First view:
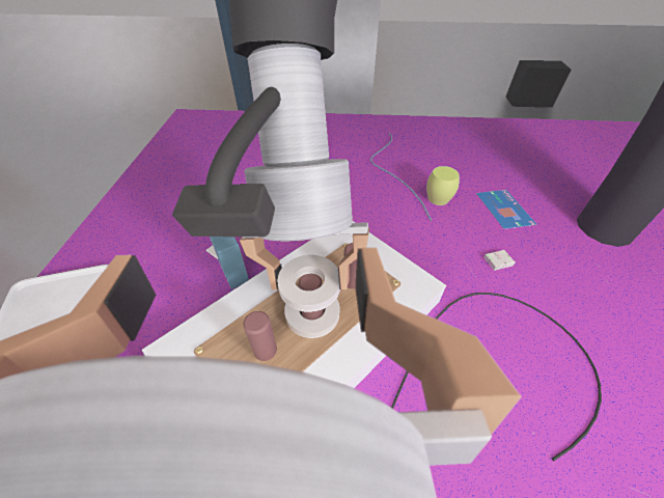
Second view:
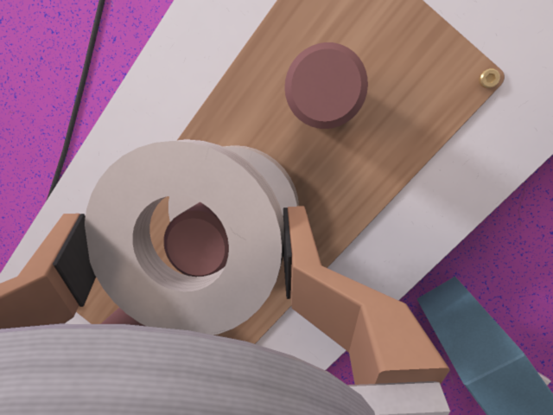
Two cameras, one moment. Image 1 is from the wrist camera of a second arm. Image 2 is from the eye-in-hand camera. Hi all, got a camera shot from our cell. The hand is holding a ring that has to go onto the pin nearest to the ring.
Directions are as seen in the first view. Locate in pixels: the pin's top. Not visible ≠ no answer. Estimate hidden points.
[310, 281]
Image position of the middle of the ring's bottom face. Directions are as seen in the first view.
[309, 285]
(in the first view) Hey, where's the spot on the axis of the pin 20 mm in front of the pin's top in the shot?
[309, 268]
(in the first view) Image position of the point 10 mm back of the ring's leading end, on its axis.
[309, 278]
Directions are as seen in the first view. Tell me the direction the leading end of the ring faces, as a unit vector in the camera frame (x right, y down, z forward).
[0.00, 0.68, 0.74]
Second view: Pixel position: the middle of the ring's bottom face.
[193, 234]
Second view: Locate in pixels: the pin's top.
[195, 247]
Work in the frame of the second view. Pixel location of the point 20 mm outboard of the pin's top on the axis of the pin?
[168, 273]
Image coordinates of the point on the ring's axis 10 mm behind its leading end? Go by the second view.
[180, 244]
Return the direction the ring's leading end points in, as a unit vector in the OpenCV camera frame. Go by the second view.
[0.13, -0.21, 0.97]
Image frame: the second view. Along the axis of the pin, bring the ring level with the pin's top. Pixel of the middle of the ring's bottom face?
[193, 234]
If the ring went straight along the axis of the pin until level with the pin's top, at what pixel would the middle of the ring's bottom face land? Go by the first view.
[309, 285]
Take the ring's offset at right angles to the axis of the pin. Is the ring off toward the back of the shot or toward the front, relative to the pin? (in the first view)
Toward the front
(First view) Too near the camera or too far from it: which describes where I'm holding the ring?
Too near the camera.
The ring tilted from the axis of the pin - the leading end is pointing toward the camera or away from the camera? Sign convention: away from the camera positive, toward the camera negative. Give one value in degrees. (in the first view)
0
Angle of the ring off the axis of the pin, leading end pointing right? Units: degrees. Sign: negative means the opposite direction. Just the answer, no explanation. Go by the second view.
0
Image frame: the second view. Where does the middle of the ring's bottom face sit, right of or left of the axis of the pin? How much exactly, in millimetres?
0.5 mm left
